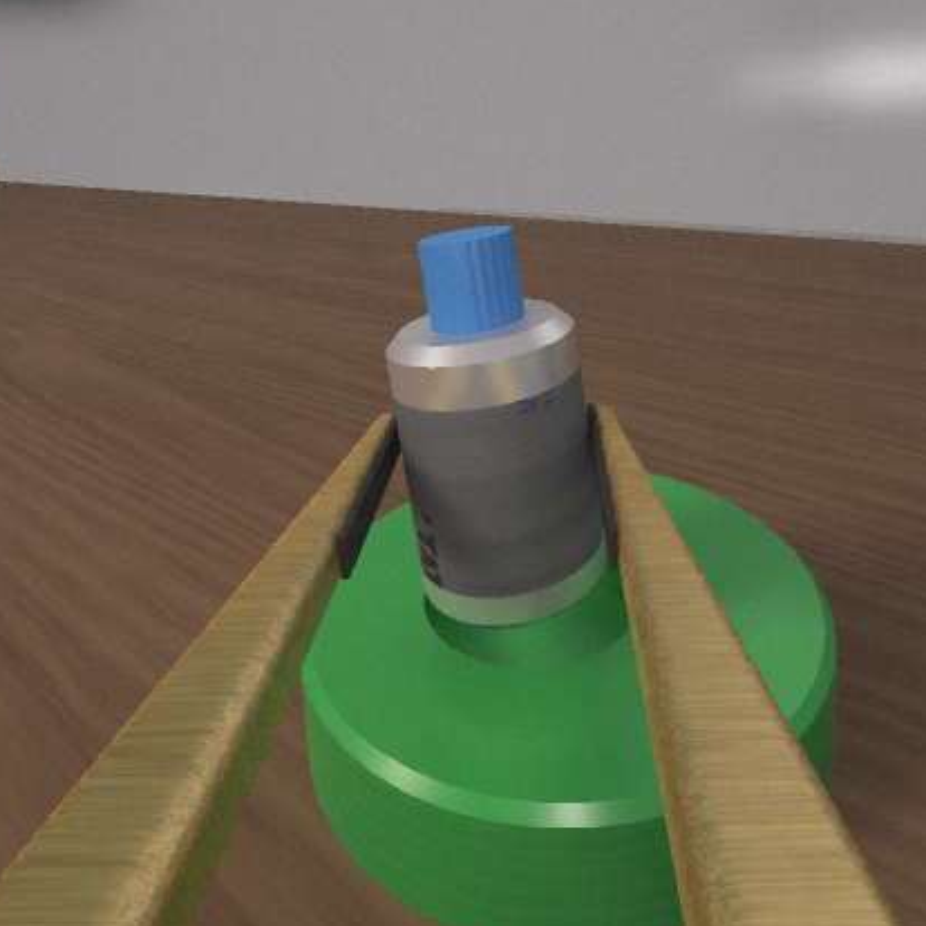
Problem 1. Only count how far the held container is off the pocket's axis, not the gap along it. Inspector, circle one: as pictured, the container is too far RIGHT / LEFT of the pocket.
Left

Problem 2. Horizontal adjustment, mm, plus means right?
2 mm

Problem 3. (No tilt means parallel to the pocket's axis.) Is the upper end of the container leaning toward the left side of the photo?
Yes

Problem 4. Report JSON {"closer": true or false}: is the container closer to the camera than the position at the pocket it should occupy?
{"closer": true}

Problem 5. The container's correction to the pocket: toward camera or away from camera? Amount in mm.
Away from camera, 6 mm.
